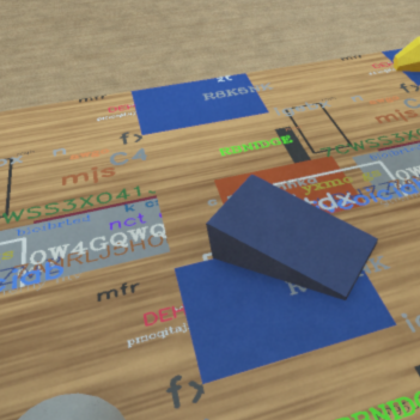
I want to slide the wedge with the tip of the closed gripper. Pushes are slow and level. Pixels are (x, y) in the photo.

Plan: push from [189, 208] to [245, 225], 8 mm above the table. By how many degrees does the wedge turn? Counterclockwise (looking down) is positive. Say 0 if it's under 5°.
0
